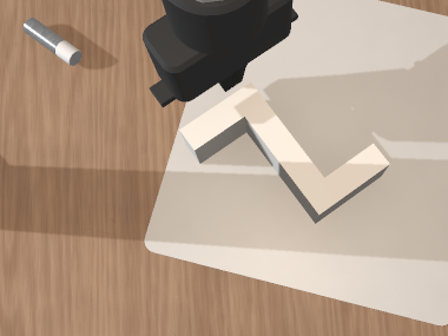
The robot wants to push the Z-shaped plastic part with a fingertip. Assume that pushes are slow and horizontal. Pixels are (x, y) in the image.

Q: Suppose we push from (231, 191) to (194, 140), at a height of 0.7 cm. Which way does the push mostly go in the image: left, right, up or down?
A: up

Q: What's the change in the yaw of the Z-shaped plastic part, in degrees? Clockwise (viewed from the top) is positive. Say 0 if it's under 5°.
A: 10
